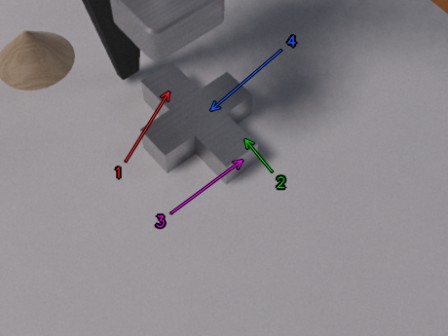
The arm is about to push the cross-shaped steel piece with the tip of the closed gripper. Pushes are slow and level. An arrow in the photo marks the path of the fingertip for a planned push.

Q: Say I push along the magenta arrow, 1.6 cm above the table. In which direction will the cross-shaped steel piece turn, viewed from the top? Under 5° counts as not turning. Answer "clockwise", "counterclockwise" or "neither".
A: counterclockwise
